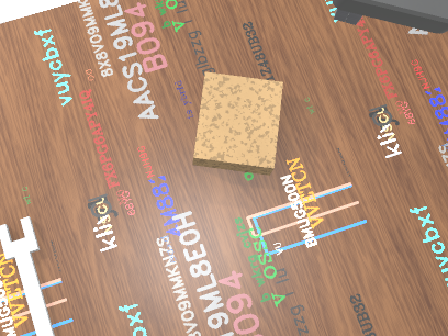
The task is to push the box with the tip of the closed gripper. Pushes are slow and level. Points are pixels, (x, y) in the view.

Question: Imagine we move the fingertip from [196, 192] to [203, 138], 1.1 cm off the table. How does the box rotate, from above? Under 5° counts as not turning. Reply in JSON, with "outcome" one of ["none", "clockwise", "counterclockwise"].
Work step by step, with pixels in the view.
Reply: In the view, it goes mostly up.
The center of mass is at [237, 123].
The push's line passes left of the center of mass.
Pushing up, left of the center of mass, turns it clockwise.
Answer: {"outcome": "clockwise"}
